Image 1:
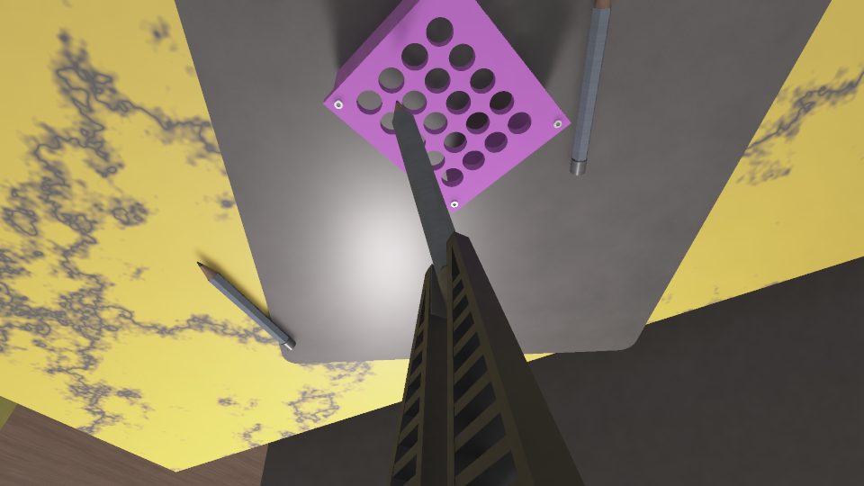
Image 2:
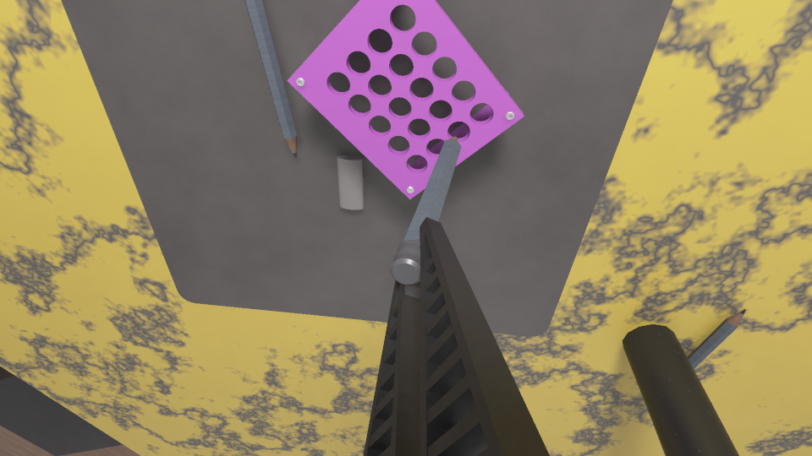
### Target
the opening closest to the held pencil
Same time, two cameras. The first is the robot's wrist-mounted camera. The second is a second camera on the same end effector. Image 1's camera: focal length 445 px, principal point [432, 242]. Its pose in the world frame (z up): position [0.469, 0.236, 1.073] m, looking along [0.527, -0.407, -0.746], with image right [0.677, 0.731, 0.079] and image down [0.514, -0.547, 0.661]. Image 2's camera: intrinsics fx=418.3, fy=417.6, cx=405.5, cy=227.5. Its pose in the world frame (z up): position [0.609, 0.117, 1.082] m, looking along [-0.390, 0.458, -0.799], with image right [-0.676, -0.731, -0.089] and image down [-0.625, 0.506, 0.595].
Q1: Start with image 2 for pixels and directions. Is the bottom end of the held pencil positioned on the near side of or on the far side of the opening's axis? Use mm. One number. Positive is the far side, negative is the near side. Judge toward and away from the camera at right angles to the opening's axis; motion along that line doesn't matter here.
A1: -4.2

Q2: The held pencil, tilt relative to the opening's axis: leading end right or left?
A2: Right

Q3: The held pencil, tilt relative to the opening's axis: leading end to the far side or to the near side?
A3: Far side

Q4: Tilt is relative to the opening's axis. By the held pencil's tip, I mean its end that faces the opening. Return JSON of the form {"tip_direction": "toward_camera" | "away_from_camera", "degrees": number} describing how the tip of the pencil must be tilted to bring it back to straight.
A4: {"tip_direction": "toward_camera", "degrees": 4.9}
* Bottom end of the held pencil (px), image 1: [396, 101]
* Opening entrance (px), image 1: [391, 80]
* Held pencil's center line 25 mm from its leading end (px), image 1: [406, 129]
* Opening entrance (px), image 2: [458, 132]
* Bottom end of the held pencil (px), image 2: [455, 136]
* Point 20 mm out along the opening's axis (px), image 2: [459, 147]
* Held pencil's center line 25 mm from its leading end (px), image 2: [449, 154]
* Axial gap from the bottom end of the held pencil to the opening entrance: 15.1 mm
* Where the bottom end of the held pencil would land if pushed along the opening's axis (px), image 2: [455, 125]
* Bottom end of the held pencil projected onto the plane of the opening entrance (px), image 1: [396, 88]

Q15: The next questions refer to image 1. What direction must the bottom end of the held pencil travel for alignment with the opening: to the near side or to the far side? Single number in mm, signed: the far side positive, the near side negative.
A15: -4.0

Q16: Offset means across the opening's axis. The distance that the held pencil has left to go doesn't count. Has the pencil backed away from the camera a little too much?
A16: Yes

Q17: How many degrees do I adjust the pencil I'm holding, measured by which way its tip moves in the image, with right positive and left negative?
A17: 7.8°

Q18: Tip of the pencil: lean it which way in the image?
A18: Right
